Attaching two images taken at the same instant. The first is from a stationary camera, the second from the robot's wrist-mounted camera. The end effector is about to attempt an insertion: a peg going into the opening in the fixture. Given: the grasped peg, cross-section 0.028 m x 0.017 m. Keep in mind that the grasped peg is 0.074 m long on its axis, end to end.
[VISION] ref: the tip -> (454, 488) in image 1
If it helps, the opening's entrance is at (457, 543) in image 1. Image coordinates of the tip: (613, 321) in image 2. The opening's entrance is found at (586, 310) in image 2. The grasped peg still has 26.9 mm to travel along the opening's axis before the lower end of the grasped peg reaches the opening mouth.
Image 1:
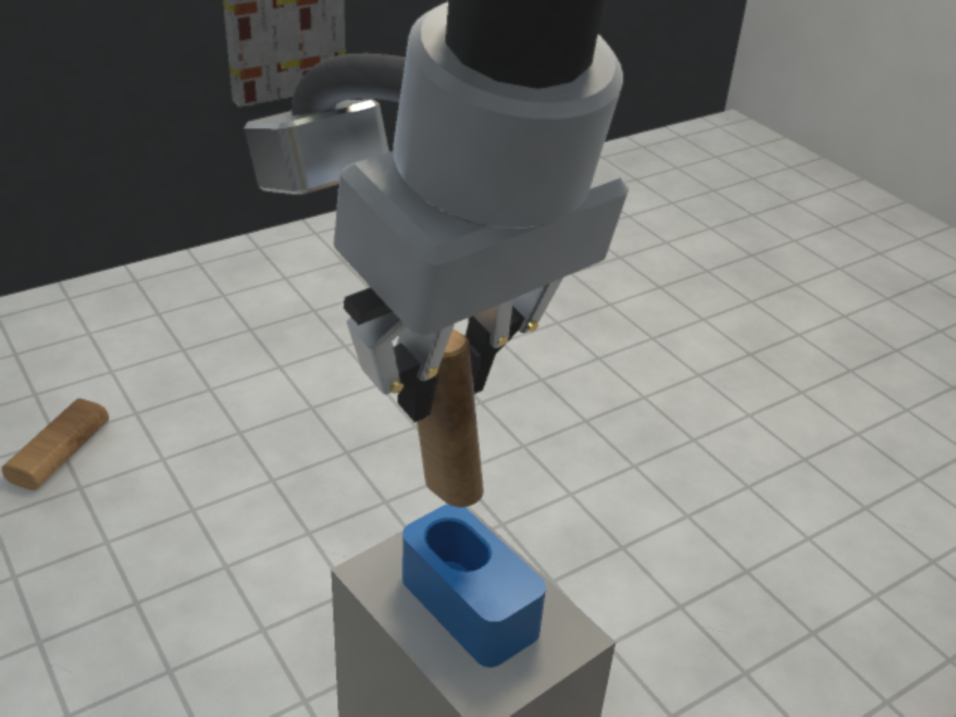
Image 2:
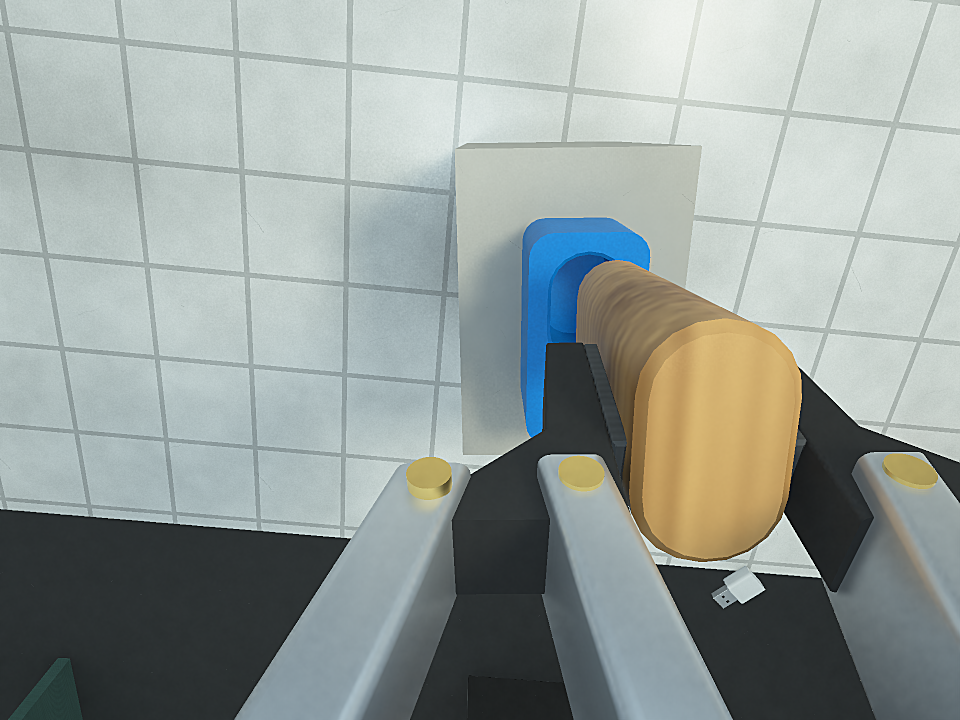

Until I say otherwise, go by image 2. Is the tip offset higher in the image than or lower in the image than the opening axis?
Higher
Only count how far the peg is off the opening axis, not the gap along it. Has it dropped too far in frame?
No
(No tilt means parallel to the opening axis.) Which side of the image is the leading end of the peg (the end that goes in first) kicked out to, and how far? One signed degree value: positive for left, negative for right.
-4°
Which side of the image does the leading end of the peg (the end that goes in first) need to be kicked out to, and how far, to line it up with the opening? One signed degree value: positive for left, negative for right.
4°
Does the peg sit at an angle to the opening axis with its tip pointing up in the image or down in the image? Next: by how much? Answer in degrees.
Down, 7 degrees
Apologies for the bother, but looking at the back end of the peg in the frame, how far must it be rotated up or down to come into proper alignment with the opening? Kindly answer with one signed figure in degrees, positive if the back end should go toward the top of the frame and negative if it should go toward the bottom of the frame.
-7°
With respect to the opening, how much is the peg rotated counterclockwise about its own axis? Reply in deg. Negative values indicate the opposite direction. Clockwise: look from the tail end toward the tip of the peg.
0
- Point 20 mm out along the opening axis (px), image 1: (459, 509)
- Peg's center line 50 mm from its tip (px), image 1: (442, 389)
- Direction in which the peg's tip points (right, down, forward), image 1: [0.08, 0.82, 0.56]
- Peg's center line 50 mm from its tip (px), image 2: (663, 385)
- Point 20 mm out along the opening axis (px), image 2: (600, 334)
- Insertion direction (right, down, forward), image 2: [0.01, -0.36, 0.93]
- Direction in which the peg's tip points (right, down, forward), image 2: [0.08, -0.25, 0.97]
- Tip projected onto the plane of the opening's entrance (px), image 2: (593, 291)
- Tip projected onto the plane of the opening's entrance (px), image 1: (452, 534)
